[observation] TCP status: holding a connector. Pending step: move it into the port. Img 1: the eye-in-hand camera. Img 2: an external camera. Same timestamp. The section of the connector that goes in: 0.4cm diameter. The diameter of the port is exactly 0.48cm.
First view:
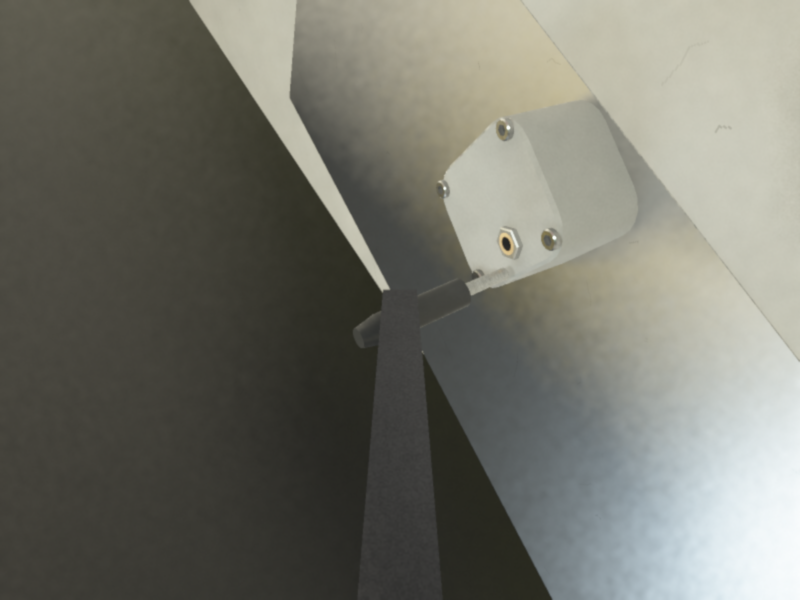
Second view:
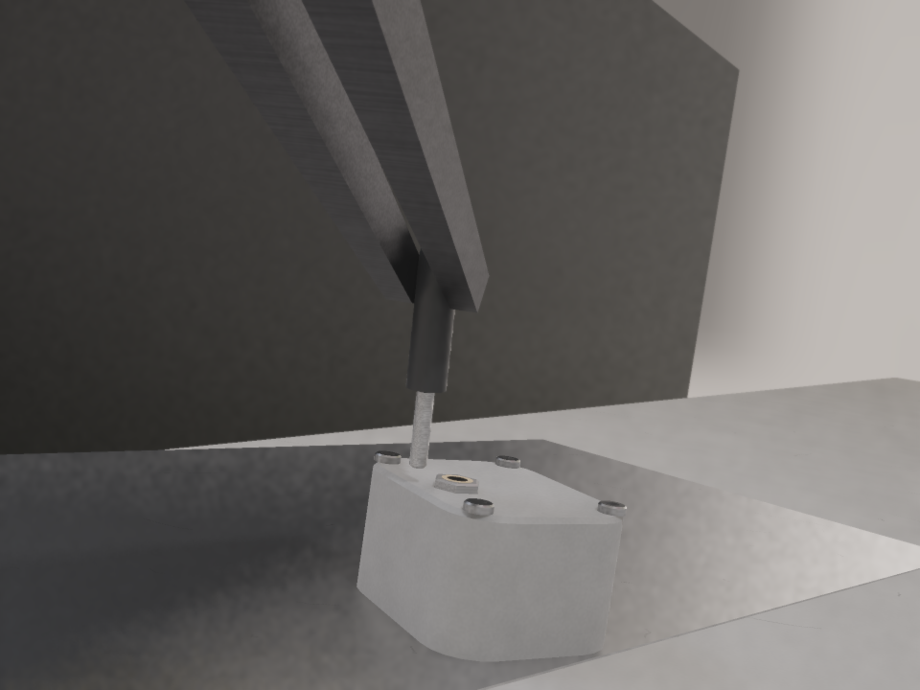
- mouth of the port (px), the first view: [506, 243]
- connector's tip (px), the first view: [505, 272]
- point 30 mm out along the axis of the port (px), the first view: [424, 271]
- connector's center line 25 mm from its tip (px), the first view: [443, 300]
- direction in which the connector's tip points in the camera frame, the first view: [0.83, -0.35, 0.44]
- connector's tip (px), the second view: [417, 466]
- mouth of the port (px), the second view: [457, 479]
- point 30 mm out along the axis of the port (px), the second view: [476, 346]
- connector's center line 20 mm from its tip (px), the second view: [426, 379]
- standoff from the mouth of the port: 0.002 m
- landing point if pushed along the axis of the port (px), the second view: [416, 473]
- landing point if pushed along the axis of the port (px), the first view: [509, 271]

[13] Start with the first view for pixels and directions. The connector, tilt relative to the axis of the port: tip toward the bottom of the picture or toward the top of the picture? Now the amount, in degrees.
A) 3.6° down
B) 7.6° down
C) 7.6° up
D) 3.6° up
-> D

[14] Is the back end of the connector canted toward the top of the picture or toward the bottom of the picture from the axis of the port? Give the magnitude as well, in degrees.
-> down, 3.6°

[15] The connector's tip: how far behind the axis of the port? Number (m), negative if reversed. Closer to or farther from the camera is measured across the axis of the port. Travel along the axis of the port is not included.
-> +0.003

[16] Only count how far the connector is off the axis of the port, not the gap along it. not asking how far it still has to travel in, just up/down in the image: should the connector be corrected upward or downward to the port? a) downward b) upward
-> b

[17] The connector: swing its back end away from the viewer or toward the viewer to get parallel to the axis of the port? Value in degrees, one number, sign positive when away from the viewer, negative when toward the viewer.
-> +3.6

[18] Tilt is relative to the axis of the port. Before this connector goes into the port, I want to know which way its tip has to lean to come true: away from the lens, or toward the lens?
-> Toward the lens

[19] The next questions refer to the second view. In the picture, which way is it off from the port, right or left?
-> left
